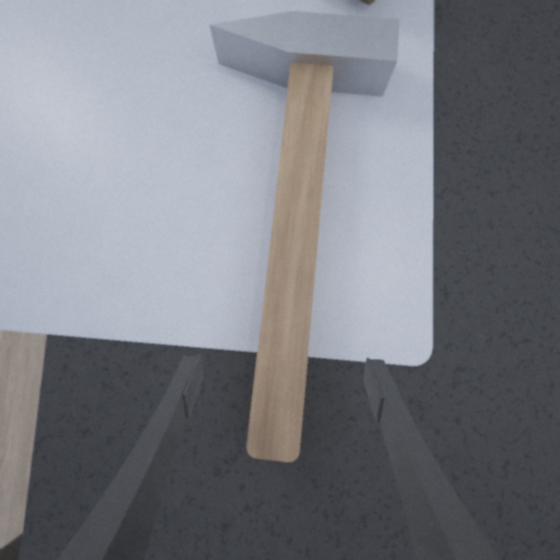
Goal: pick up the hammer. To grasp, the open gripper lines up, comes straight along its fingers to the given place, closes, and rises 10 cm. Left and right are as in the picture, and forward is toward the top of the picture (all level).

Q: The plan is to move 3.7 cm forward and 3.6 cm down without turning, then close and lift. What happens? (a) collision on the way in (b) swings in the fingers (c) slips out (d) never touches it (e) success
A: b

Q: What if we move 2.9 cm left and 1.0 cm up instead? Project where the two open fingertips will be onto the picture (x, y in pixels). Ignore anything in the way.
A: [134, 367] and [305, 370]

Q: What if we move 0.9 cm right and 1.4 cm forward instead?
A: [221, 337] and [381, 340]
